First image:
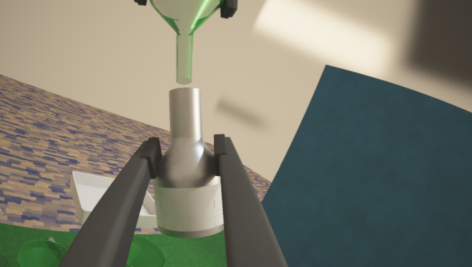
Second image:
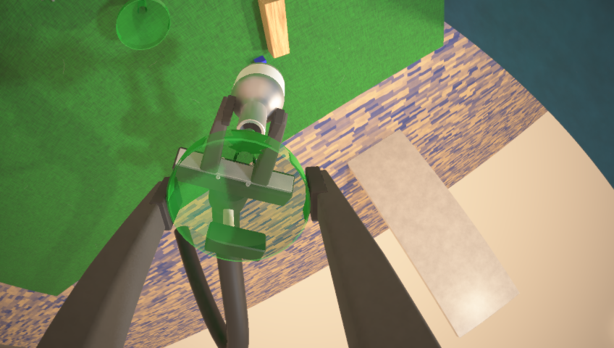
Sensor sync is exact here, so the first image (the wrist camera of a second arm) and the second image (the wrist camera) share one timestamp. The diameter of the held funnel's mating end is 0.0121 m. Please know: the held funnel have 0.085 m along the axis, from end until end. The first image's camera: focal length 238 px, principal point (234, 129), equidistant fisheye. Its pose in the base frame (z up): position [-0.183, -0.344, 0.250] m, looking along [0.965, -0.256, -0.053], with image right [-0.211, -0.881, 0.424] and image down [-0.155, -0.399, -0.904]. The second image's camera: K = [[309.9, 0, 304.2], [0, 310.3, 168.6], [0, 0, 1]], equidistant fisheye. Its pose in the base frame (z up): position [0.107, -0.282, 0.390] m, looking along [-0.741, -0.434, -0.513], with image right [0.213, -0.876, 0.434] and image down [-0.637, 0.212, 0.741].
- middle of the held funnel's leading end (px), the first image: (184, 81)
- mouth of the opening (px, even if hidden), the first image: (185, 90)
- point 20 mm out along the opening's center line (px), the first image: (184, 59)
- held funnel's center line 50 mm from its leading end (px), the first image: (185, 20)
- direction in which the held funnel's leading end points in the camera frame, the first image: [0.07, 0.97, -0.24]
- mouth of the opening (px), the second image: (250, 132)
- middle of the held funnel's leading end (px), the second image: (248, 135)
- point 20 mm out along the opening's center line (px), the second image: (247, 149)
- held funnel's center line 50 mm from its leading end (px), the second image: (243, 169)
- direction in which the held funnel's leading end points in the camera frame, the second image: [-0.11, -0.44, 0.89]
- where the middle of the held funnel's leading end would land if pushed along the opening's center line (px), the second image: (249, 130)
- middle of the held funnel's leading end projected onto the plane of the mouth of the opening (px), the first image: (184, 91)

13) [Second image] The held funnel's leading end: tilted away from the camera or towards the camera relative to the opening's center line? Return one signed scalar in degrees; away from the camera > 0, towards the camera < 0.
12

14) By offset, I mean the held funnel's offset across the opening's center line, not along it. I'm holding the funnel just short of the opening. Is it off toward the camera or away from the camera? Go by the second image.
It's off toward the camera.

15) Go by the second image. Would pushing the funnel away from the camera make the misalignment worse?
No
